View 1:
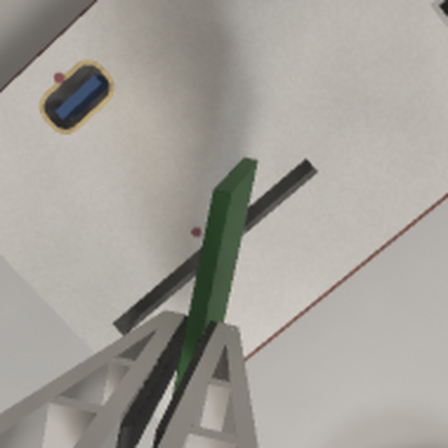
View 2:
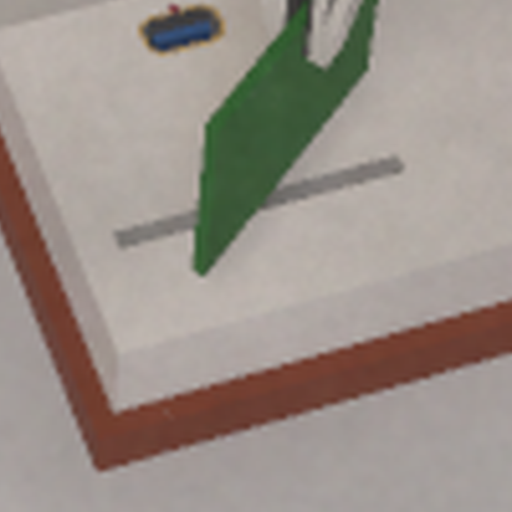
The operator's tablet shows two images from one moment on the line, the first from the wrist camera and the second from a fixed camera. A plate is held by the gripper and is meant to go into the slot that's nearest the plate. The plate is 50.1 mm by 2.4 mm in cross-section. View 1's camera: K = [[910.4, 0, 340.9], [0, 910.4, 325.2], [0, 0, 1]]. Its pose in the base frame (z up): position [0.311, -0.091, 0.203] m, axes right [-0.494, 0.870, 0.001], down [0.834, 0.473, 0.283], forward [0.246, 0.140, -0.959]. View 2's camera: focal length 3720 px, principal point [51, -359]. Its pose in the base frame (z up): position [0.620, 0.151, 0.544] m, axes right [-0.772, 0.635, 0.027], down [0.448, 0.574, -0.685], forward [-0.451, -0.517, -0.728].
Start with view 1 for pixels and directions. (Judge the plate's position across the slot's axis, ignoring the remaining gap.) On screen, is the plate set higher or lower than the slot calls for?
lower
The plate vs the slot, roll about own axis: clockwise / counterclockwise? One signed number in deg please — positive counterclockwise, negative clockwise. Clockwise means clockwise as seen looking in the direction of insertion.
36.6
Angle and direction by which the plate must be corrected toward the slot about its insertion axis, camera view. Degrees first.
36.6° clockwise
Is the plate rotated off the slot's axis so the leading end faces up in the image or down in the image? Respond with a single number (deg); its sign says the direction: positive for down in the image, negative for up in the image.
0.0
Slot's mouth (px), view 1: [212, 249]
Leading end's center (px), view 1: [222, 296]
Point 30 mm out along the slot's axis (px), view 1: [187, 286]
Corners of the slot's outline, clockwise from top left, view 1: [111, 323], [306, 157], [318, 172], [123, 336]
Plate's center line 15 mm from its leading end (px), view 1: [211, 319]
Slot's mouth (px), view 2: [260, 201]
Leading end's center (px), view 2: [281, 169]
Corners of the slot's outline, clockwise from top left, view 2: [112, 232], [397, 154], [406, 171], [119, 249]
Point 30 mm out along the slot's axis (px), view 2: [272, 94]
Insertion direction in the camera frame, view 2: [-0.03, 0.69, 0.73]
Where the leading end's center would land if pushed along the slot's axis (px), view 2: [273, 231]
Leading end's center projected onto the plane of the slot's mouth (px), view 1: [233, 273]
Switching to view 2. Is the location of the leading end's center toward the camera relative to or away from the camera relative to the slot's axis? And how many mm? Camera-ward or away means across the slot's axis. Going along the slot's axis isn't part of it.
Toward, 6 mm
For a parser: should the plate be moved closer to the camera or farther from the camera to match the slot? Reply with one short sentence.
It should be moved farther from the camera.
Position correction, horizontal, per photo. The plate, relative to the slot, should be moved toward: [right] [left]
Left
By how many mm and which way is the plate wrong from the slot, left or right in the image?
3 mm right
